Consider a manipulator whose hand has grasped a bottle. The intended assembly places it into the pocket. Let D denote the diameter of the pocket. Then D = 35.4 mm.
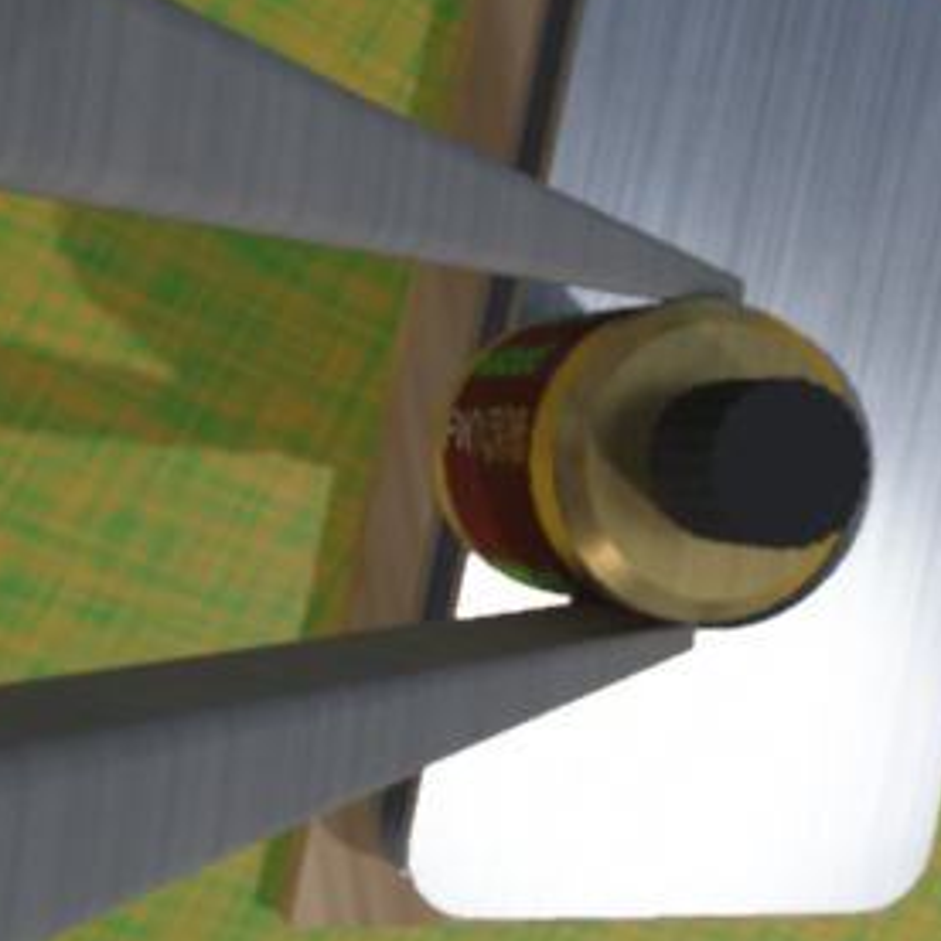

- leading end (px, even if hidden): (572, 455)
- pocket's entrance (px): (731, 475)
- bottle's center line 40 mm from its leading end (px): (761, 462)
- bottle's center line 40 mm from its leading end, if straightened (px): (756, 514)
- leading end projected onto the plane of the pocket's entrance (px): (539, 445)
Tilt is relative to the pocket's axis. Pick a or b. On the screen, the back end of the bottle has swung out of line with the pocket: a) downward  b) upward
b
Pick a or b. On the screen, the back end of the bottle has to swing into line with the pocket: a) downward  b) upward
a
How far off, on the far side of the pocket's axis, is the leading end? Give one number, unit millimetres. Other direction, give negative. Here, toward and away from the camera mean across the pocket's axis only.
-21
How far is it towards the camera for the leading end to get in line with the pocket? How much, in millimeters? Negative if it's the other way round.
-21
